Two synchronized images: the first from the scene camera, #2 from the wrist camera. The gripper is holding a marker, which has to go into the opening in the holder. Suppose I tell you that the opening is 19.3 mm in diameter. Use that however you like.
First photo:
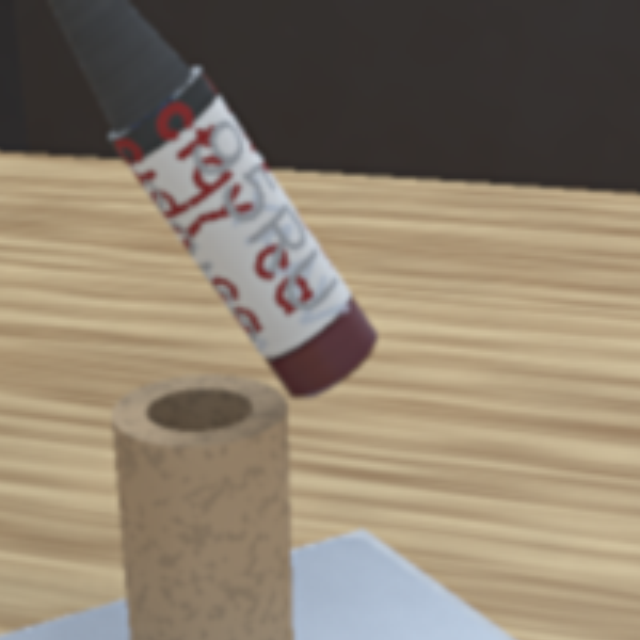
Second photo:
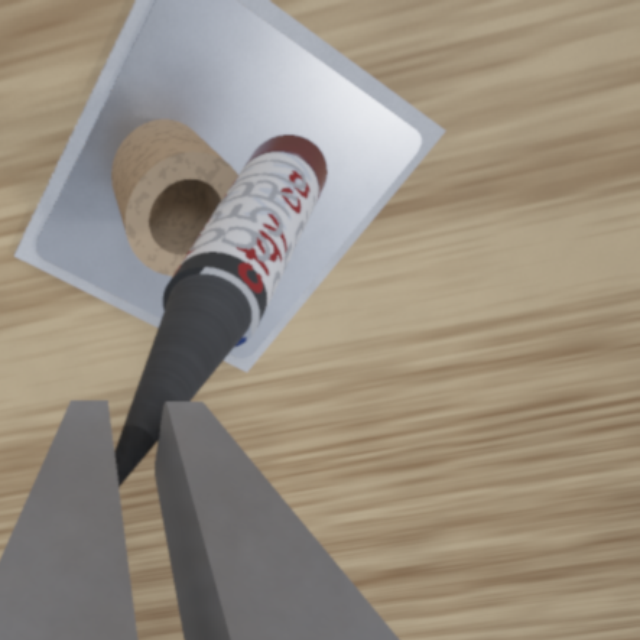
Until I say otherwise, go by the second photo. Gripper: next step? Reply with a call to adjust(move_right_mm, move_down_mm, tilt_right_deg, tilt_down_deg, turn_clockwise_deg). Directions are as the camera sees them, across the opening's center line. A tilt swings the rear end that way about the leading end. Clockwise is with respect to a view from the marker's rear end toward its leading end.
adjust(-21.0, 12.5, 28, -15, 0)

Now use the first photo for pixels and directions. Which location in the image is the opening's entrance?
x=199, y=409

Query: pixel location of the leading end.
x=336, y=368

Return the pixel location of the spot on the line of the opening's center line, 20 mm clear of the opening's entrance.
x=193, y=302

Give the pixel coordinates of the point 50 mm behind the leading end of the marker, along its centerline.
x=171, y=128

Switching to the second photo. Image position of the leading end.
x=286, y=173

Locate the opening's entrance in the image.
x=185, y=218

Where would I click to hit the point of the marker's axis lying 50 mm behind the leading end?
x=217, y=295

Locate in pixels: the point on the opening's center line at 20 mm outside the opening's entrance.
x=201, y=243

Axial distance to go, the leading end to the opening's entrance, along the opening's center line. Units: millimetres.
7.2 mm

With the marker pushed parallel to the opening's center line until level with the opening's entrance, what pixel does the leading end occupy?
x=277, y=166

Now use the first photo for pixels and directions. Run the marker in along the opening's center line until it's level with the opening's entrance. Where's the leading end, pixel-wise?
x=336, y=406
